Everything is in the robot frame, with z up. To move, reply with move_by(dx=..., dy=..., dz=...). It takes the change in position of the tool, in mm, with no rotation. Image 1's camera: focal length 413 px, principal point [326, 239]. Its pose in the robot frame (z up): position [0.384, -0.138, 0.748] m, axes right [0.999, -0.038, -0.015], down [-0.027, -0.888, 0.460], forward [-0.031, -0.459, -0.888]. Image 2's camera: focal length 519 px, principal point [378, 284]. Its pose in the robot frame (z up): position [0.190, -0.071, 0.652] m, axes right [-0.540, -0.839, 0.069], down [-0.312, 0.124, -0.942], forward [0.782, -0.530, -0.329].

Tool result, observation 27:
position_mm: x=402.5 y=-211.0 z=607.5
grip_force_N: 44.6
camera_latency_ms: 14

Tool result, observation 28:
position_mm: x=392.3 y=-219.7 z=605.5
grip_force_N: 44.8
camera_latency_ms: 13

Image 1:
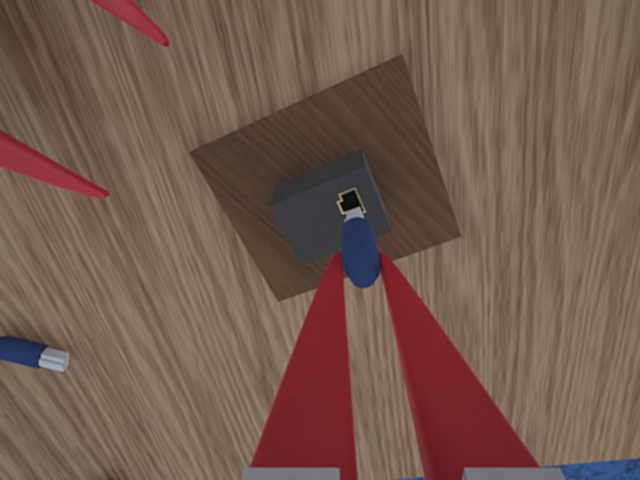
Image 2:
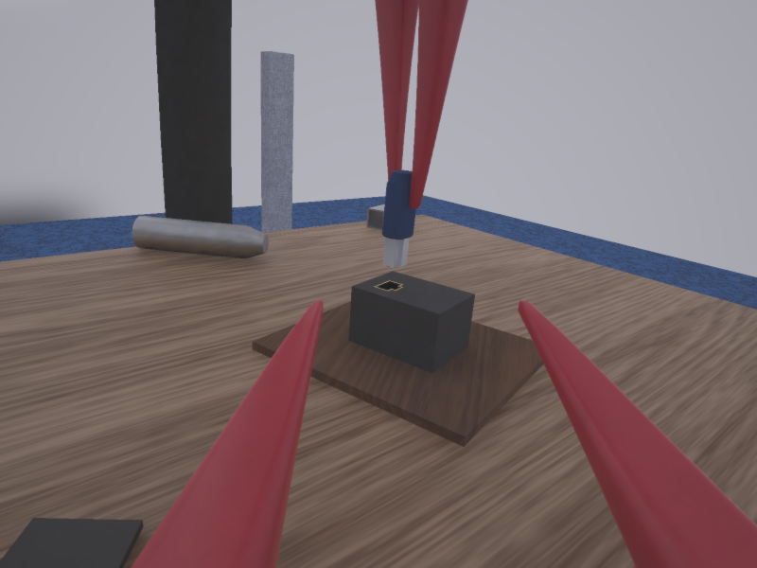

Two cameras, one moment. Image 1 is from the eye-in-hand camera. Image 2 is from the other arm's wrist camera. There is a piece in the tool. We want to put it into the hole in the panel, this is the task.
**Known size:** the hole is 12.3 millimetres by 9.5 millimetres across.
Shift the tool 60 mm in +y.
move_by(dx=0.0, dy=60.0, dz=0.0)
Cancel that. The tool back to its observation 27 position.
move_by(dx=10.2, dy=8.7, dz=2.0)
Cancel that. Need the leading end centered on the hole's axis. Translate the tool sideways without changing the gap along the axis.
move_by(dx=-2.1, dy=4.0, dz=0.0)
